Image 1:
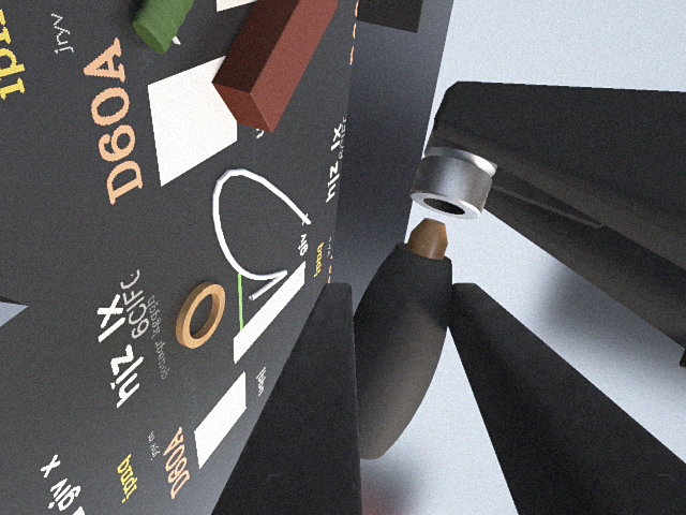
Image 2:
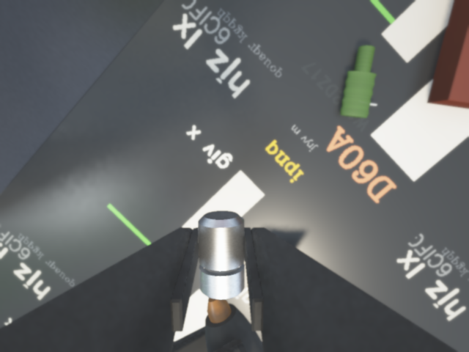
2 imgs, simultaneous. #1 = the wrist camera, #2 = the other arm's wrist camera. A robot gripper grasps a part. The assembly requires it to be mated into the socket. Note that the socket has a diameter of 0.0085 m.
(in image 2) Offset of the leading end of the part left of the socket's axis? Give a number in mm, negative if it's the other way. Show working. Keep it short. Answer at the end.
Tip at [213, 297], socket at [222, 287]
Gap along the axis ≈ 3.9 mm
Pushed straight in, it lands at [213, 286]
Its miss has a component of 8.9 px left
Scale that way ≈ 3.1 px/mm
Offset = 8.9 / 3.1 = 2.9 mm
So: 2.9

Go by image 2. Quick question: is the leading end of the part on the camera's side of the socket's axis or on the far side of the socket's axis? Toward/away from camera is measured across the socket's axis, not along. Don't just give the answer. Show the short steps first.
Image 2: tip at [213, 297], socket at [222, 287]
Image 1: tip at [435, 221], socket at [444, 206]
Let g be the gap along the axis, d the offset away from image 2's camera, and s the offset to the right in image 2
s ≈ -2.9 mm
In image 2 it looks 3.1 mm out along the axis: 0.87 g - 0.49 d - 0.01 s = 3.1
In image 1 it looks -0.7 mm across the axis (right is positive): -1.0 d - 0.01 s = -0.7
Solving: g = 3.9 mm, d = 0.7 mm
So: far side

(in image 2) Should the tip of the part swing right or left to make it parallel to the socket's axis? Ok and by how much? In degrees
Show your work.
Tip at [213, 297]
10 mm back along its center line: [224, 323]
If it were straight, that would be at [214, 325]
The difference has a component of 10.2 px right
At about 3.03 px/mm, that's 10.2 / 3.03 = 3.4 mm
Its tail end leans asin(3.4 / 10) = 20° that way, so its tip points left
So: 20° right
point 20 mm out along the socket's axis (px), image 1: [411, 302]
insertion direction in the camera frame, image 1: [0.33, -0.94, 0.09]
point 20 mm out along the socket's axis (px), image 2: [223, 343]
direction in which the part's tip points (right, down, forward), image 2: [-0.34, -0.93, -0.15]
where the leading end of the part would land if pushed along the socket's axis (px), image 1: [441, 201]
